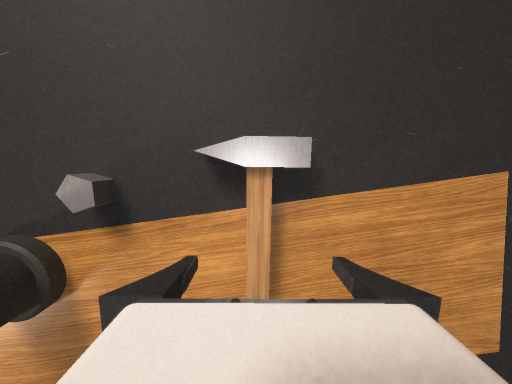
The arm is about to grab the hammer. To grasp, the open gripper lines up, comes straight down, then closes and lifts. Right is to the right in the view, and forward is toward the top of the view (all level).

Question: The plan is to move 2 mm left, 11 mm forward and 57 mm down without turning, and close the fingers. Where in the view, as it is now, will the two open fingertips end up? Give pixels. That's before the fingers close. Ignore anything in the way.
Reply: (211, 223) and (307, 224)

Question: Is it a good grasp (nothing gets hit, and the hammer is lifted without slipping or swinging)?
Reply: No

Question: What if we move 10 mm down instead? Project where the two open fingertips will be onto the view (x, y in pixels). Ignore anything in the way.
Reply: (201, 255) and (327, 256)

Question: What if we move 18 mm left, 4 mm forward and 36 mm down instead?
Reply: (189, 237) and (296, 238)

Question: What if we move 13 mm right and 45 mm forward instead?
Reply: (213, 201) and (353, 202)

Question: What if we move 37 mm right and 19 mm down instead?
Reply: (249, 249) and (366, 250)

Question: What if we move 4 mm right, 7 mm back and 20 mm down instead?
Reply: (209, 257) and (326, 258)

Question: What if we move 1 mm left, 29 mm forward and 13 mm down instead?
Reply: (199, 218) and (326, 220)

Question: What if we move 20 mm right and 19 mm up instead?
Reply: (220, 276) and (374, 277)
